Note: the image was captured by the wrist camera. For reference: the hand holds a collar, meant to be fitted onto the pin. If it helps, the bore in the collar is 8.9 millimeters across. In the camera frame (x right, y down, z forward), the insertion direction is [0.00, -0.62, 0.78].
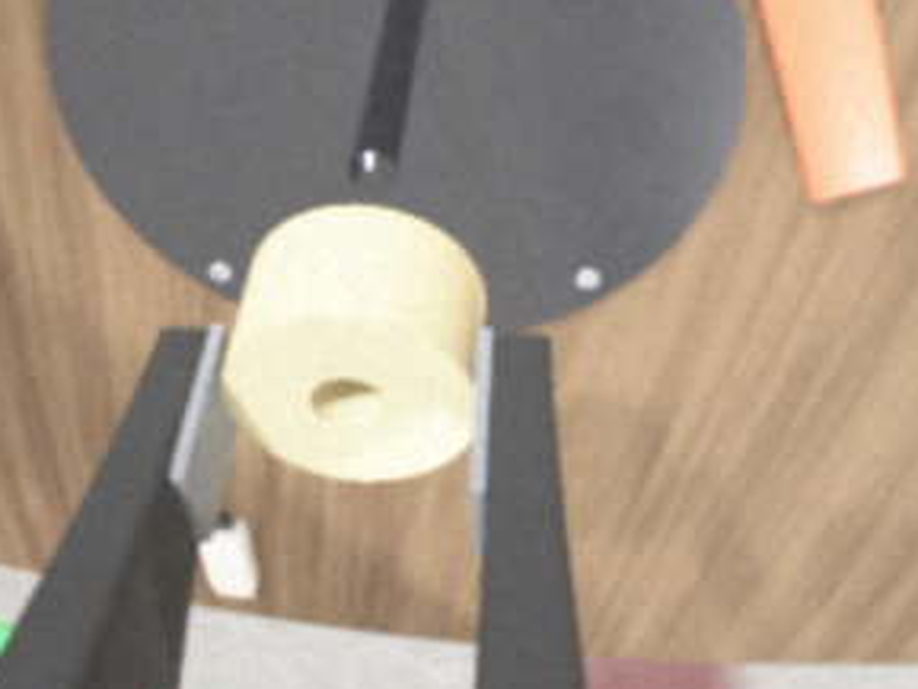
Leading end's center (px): (367, 294)
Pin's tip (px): (371, 180)
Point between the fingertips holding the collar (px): (356, 362)
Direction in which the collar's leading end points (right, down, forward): [0.00, -0.62, 0.78]
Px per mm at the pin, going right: 7.3
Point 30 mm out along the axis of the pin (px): (341, 343)
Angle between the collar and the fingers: 0°
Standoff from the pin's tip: 22.7 mm
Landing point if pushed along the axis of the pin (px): (387, 175)
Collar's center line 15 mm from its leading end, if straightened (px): (351, 390)
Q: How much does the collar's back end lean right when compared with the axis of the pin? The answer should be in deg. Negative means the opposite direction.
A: 0
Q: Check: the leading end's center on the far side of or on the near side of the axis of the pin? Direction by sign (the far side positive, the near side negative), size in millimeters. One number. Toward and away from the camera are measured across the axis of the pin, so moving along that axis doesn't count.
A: -1.3
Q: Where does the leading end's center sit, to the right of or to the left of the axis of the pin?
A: Right
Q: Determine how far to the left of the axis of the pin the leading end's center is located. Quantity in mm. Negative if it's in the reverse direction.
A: -2.0
